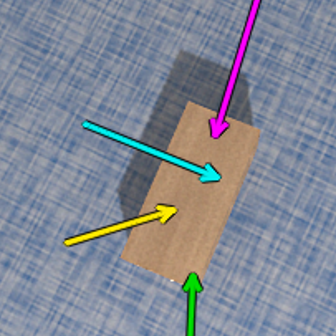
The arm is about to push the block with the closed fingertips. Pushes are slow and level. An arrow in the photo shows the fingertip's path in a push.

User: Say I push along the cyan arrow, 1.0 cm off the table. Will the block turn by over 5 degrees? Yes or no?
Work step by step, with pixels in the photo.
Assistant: The push goes from (85, 124) to (217, 177).
In the photo, it goes mostly right.
The center of mass is at (193, 199).
The push's line passes above the center of mass.
Pushing right, above the center of mass, turns it clockwise.
Answer: Yes
